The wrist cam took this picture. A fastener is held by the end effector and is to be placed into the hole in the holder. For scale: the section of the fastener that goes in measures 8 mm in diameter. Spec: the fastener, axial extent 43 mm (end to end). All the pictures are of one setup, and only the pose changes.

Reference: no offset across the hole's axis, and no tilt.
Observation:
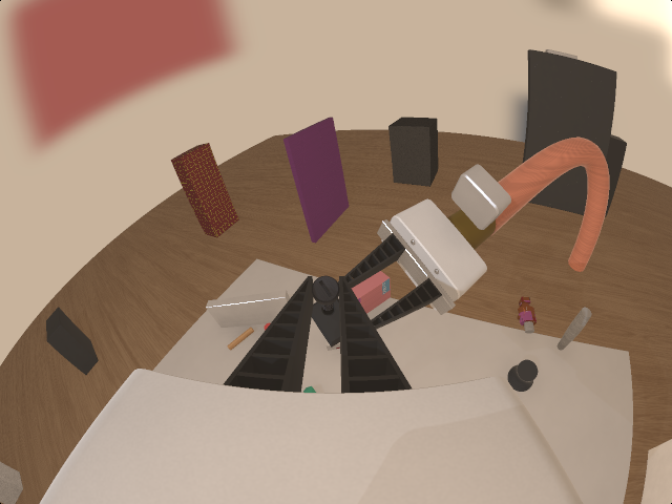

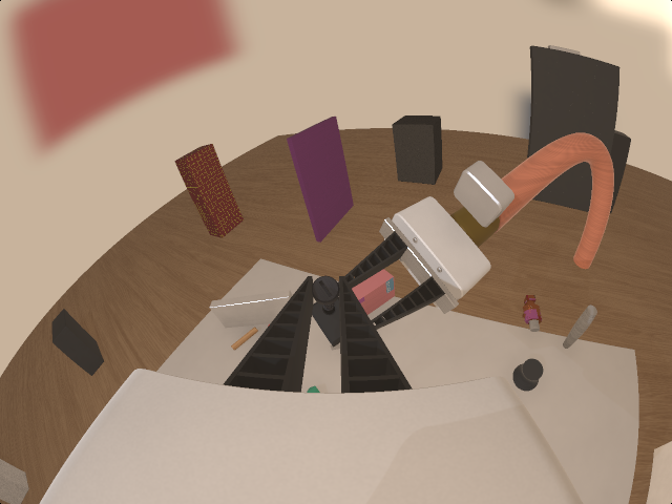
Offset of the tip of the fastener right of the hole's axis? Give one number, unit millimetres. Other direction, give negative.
0.0

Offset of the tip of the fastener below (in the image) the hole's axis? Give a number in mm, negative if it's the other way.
-0.1

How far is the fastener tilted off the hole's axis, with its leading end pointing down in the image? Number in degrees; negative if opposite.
0

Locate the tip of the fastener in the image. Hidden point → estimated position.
(328, 305)

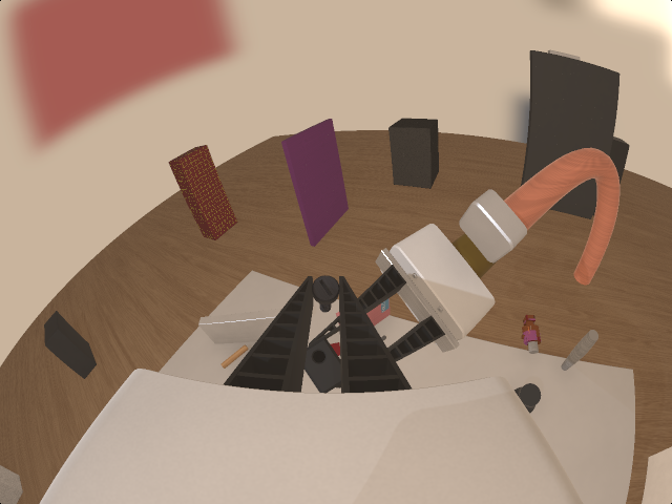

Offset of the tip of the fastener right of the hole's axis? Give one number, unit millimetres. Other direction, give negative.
3.9

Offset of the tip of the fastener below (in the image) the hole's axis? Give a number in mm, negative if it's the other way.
-34.4

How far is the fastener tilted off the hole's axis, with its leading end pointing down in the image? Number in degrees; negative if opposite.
2

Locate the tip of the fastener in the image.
(325, 307)
